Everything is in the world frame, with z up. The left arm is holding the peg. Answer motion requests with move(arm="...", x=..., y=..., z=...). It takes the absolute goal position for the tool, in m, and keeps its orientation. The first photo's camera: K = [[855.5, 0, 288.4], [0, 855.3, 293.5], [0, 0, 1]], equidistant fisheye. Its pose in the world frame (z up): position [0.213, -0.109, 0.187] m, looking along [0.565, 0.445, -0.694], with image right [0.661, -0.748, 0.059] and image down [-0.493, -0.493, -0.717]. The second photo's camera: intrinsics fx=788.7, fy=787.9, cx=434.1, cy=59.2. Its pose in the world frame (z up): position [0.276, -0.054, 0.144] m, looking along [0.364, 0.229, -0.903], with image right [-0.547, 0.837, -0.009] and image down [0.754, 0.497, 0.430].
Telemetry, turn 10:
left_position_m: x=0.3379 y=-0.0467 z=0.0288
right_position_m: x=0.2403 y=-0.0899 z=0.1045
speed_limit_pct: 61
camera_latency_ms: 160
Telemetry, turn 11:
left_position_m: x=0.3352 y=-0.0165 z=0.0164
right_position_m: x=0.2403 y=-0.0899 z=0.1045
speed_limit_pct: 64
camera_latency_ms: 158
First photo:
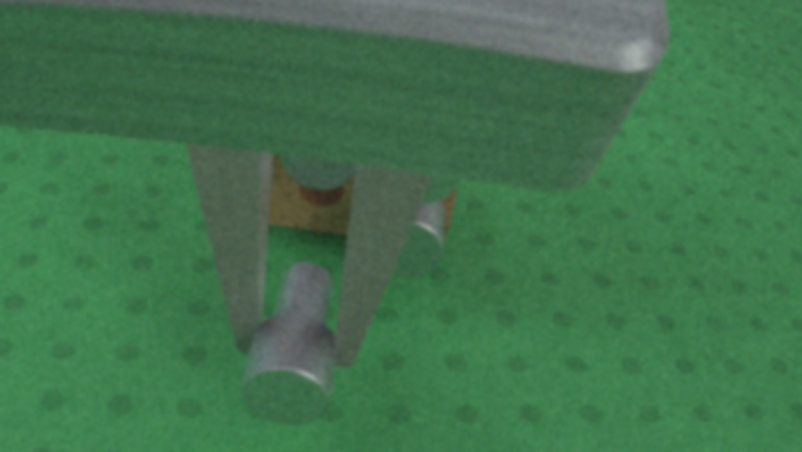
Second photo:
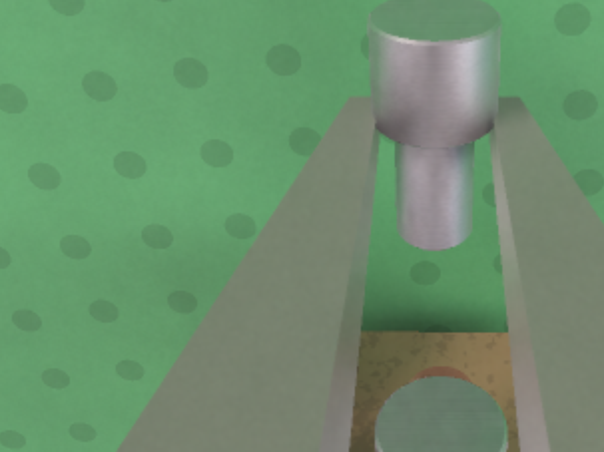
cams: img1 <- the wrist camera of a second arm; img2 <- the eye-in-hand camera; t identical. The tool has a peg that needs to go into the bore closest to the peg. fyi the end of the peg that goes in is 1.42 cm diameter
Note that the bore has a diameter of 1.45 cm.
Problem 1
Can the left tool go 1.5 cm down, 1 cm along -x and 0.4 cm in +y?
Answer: move(arm="left", x=0.3252, y=-0.0125, z=0.0014)
